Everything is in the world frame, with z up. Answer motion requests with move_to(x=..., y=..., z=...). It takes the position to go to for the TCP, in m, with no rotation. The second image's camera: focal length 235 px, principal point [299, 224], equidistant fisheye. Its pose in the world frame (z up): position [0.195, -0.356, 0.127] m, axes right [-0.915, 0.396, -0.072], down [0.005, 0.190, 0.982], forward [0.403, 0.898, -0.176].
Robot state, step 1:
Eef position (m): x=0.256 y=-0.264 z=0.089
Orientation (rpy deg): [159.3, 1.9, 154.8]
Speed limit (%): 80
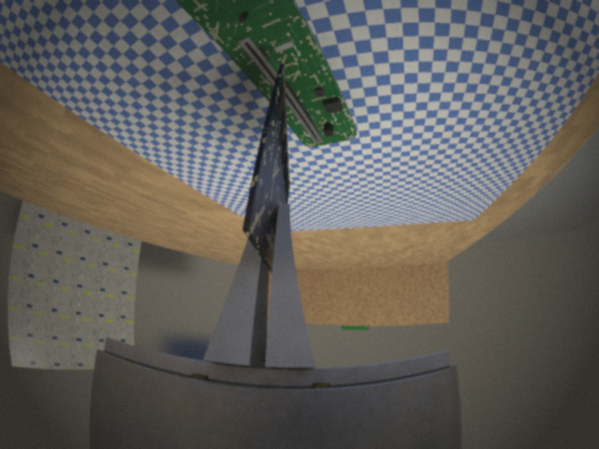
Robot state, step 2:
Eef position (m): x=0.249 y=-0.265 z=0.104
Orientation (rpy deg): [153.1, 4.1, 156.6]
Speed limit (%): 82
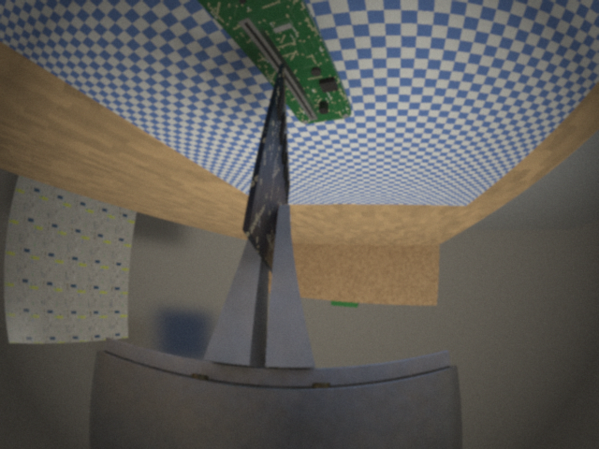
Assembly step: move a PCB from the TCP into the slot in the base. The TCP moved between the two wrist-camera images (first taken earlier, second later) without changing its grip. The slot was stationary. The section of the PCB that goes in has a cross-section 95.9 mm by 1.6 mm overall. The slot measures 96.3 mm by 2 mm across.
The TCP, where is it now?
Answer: x=0.249 y=-0.265 z=0.104

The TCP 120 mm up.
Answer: move_to(x=0.249, y=-0.265, z=0.224)
